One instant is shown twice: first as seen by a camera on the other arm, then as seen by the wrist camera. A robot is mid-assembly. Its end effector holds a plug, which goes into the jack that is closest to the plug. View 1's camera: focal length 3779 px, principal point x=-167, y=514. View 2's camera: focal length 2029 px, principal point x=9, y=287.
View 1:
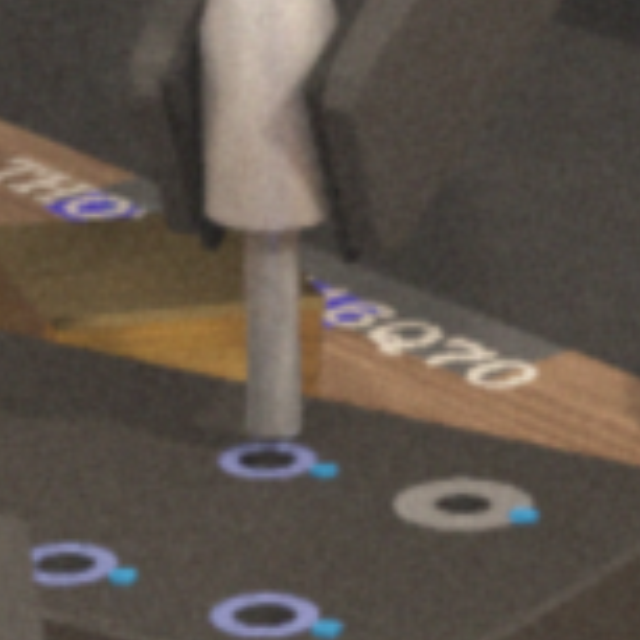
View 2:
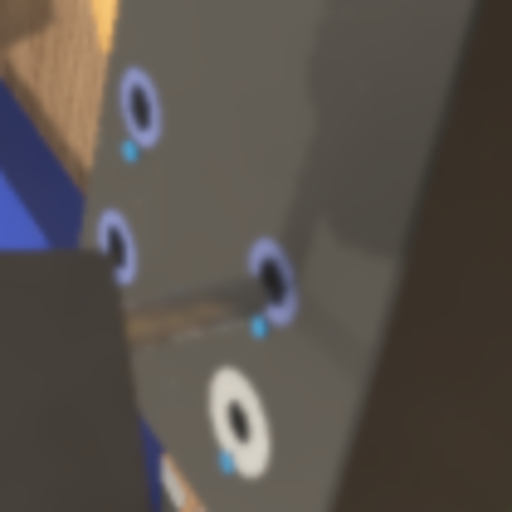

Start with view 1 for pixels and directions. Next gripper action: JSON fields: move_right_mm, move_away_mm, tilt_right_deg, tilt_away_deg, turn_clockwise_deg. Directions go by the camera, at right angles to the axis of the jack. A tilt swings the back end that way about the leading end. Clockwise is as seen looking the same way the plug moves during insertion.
{"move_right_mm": -0.5, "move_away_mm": -0.9, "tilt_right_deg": 0, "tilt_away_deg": 2, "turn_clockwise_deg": 0}
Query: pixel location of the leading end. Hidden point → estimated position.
x=274, y=435
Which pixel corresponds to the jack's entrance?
x=267, y=460
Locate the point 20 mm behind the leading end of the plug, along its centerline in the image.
x=271, y=182
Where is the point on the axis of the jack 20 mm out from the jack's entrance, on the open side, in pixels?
x=262, y=204
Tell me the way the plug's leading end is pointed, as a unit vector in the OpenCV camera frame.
[0.06, 0.92, 0.39]
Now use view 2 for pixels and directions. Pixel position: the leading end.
x=262, y=293
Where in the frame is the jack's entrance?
x=273, y=281
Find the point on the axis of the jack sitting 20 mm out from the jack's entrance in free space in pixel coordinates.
x=57, y=336
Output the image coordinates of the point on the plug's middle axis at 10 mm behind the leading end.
x=154, y=321
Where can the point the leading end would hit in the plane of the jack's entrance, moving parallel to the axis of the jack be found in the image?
x=279, y=289
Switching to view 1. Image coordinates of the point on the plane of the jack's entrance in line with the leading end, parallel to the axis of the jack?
x=274, y=455
